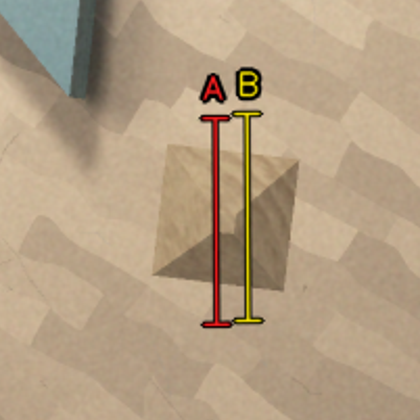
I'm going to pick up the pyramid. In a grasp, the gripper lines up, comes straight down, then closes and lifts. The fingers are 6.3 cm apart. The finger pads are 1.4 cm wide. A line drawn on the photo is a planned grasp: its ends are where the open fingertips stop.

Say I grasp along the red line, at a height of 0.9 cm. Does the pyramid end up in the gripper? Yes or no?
No
